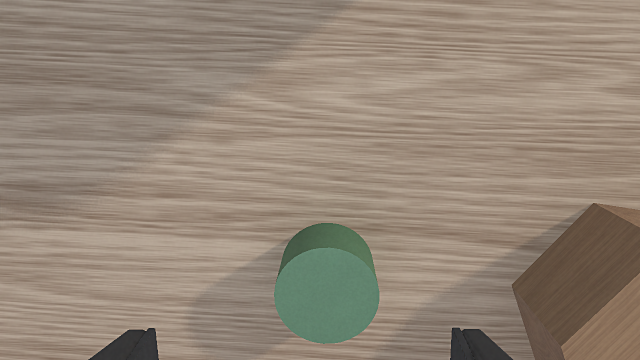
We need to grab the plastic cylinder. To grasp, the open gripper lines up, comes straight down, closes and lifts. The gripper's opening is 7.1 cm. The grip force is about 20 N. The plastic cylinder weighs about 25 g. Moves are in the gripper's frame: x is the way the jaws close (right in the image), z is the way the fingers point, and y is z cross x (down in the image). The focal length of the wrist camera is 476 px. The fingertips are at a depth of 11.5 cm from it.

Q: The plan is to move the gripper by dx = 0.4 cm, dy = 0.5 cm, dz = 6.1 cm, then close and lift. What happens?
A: It's held firmly, and lifts cleanly.

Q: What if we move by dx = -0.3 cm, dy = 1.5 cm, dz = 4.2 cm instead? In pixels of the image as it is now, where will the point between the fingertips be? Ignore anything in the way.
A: (303, 312)

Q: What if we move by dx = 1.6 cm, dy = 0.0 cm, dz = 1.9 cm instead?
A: (363, 306)

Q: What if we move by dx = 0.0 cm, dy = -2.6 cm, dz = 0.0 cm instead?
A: (300, 247)
